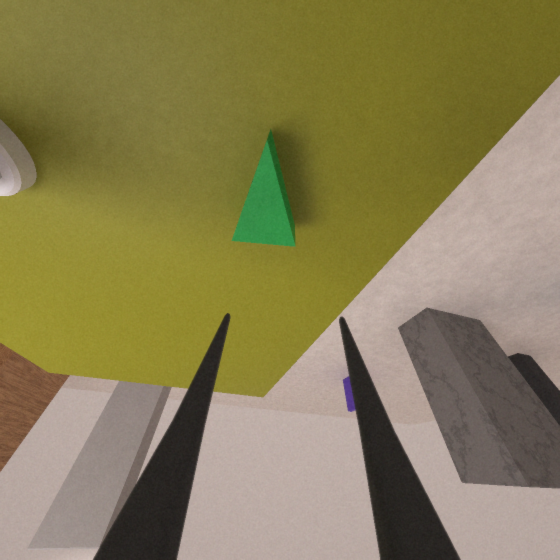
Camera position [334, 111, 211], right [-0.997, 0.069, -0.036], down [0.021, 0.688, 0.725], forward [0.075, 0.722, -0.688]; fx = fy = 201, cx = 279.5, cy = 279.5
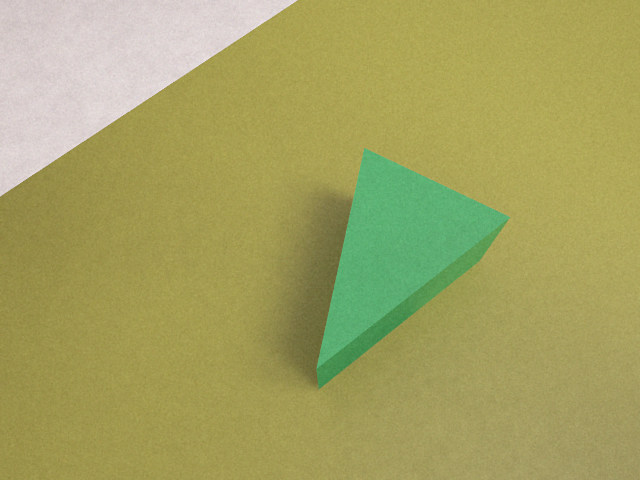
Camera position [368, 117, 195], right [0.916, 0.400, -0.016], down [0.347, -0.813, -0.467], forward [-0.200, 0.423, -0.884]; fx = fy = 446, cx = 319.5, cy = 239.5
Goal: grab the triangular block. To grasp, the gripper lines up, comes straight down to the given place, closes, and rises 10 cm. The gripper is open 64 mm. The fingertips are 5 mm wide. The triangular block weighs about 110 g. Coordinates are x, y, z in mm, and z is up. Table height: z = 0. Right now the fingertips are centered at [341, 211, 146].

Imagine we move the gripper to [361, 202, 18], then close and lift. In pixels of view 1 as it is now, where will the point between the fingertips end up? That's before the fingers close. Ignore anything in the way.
[266, 202]

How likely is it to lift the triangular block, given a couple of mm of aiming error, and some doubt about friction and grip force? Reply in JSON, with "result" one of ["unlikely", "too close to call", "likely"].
{"result": "likely"}
